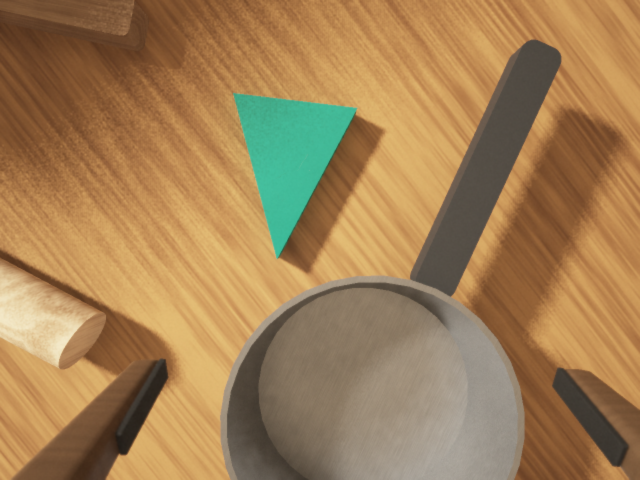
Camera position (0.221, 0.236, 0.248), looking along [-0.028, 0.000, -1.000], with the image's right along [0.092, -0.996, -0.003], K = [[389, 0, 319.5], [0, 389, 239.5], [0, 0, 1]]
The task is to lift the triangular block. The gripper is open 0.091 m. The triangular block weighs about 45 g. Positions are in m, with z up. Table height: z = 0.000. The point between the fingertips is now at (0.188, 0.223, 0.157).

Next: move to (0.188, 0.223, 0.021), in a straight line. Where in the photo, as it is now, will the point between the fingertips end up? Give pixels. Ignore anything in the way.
(336, 286)

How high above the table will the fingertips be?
0.021 m

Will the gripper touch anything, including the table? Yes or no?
Yes
